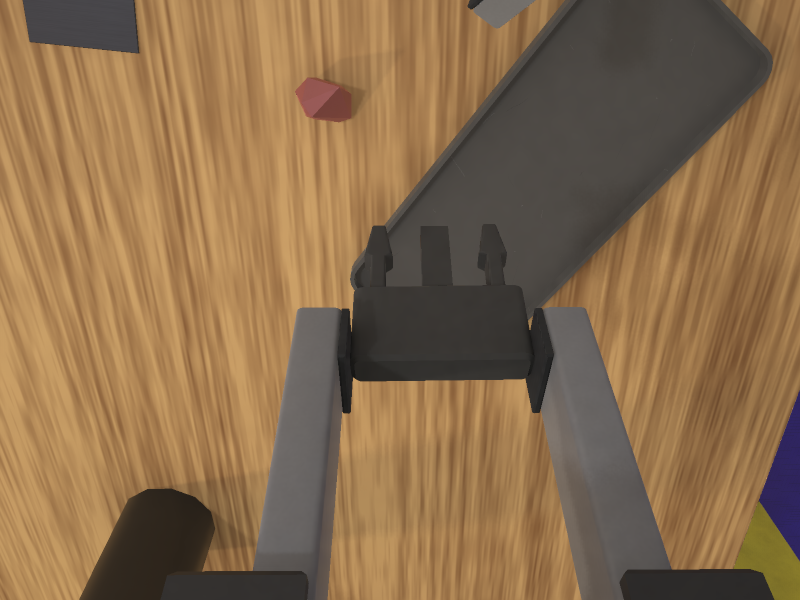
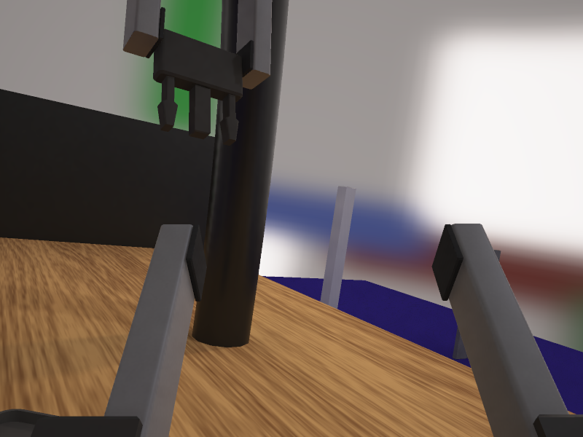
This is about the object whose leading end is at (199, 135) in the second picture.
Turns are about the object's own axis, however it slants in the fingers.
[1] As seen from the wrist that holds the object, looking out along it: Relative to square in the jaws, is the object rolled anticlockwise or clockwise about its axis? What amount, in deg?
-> Anticlockwise, 1°
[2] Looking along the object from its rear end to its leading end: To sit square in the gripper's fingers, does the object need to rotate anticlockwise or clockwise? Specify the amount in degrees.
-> Clockwise, 1°
